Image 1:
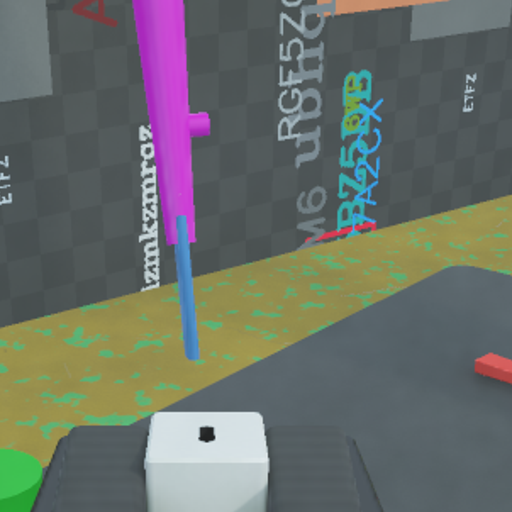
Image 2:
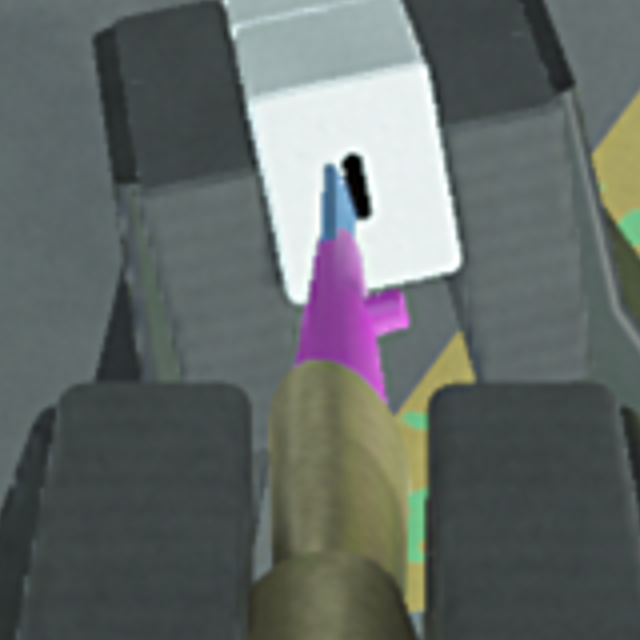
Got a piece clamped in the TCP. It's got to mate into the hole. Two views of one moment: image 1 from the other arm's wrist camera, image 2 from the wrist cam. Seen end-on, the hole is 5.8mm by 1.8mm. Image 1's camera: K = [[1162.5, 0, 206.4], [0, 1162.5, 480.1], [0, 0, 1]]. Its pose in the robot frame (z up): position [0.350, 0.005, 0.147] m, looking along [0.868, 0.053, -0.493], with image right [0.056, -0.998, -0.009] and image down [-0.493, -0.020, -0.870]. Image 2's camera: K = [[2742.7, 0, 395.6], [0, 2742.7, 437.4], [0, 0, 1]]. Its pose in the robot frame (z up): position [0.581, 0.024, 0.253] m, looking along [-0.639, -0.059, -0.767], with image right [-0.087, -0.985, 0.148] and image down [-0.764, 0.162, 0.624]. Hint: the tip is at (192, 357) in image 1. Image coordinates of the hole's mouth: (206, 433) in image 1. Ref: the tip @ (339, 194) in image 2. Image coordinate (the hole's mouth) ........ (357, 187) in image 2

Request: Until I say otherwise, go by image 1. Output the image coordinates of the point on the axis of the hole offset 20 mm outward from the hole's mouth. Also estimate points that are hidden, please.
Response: (206, 255)
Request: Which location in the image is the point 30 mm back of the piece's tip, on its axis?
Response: (165, 79)
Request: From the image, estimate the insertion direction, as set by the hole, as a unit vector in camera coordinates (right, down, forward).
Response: [0.00, 0.94, 0.35]
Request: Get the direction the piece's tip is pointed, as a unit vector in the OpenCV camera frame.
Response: [0.09, 0.97, 0.23]
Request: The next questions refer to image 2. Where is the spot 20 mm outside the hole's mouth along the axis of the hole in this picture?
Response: (392, 312)
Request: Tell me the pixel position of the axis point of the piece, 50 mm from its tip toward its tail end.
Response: (339, 495)
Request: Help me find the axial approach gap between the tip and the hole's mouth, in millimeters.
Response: 7.9 mm
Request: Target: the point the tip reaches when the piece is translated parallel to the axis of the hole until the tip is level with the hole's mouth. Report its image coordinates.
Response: (326, 148)
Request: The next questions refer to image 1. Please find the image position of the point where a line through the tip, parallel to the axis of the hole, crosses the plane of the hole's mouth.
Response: (192, 424)
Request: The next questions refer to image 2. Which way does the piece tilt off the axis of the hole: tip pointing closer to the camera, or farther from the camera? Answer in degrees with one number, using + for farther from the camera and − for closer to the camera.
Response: 8
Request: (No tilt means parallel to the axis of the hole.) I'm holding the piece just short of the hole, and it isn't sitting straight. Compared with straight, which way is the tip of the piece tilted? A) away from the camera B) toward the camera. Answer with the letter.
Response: A
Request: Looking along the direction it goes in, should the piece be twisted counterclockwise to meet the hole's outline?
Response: No.
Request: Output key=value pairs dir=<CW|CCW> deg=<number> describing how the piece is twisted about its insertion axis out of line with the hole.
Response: dir=CCW deg=8
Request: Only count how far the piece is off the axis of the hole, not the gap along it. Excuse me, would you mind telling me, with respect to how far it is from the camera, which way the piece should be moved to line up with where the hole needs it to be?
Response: Farther from the camera
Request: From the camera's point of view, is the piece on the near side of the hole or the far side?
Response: The near side.
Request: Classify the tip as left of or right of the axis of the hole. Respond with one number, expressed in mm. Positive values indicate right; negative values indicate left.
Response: -1.4
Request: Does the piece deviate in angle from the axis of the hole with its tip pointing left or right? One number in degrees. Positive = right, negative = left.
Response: 5
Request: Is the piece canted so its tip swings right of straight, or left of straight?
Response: Right
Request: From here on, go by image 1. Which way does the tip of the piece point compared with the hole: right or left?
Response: Right
